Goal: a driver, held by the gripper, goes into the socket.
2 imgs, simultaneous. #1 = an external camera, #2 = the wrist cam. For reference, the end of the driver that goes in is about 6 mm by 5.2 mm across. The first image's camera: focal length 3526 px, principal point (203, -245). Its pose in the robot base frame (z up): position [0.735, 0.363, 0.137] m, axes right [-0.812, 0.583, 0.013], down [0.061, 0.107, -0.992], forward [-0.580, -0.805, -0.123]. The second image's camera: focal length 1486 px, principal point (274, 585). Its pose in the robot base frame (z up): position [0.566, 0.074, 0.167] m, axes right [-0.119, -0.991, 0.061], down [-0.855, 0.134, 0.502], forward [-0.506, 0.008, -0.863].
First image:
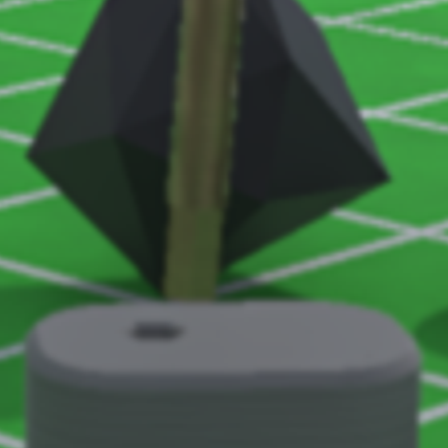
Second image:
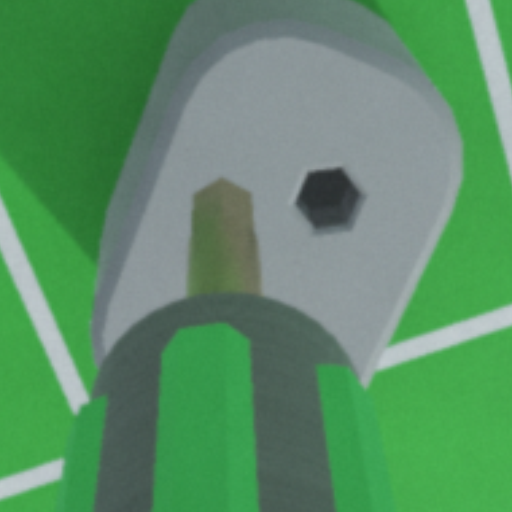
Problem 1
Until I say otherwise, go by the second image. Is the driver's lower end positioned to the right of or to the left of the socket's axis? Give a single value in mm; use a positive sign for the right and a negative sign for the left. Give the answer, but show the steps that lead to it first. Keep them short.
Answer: Tip at (222, 208), socket at (328, 199)
Gap along the axis ≈ 6.3 mm
Pushed straight in, it lands at (220, 189)
Its miss has a component of 102.7 px to the left
Scale that way ≈ 10.9 px/mm
Offset = 102.7 / 10.9 = 9.4 mm
Final answer: -9.4
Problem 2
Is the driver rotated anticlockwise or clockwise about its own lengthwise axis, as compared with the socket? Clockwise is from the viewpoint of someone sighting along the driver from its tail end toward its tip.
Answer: anticlockwise
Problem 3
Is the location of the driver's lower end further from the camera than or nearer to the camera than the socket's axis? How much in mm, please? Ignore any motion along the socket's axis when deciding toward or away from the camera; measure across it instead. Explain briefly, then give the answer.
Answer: The second image: tip at (222, 208), socket at (328, 199)
The first image: tip at (189, 297), socket at (153, 330)
Let g be the gap along the axis, d the offset away from the second image's camera, and s the offset to the right in the second image
s ≈ -9.4 mm
In the second image it looks -2.3 mm out along the axis: 0.29 g + 0.95 d + 0.11 s = -2.3
In the first image it looks 3.4 mm out along the axis: 0.96 g + 0.18 d + 0.21 s = 3.4
Solving: g = 6.2 mm, d = -3.2 mm
Final answer: nearer, 3.2 mm
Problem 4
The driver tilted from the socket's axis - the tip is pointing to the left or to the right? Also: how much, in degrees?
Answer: right, 2°
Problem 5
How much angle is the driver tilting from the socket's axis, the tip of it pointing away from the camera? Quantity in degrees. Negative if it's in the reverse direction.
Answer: -3
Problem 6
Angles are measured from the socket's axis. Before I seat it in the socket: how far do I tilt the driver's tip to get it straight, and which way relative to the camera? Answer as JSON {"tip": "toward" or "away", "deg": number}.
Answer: {"tip": "away", "deg": 3}
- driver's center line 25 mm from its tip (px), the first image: (208, 60)
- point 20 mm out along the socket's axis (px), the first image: (155, 145)
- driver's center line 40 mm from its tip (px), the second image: (227, 419)
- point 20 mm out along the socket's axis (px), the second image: (350, 268)
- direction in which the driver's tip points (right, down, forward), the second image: [-0.04, -0.55, 0.83]
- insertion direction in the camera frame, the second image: [-0.06, -0.50, 0.86]
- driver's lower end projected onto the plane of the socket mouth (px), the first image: (188, 356)
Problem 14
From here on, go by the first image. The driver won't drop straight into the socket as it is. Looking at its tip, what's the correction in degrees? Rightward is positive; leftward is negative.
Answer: +4°
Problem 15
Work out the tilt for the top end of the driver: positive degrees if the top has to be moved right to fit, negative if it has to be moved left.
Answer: -4°
